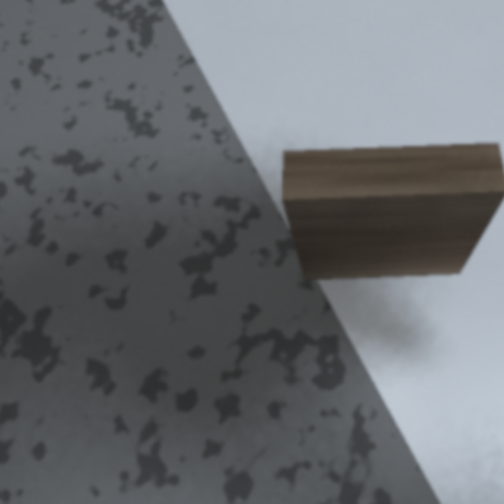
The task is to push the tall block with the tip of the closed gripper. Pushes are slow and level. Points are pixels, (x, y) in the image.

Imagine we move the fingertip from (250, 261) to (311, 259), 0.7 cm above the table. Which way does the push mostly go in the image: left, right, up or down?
right

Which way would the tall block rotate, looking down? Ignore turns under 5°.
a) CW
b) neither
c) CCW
b
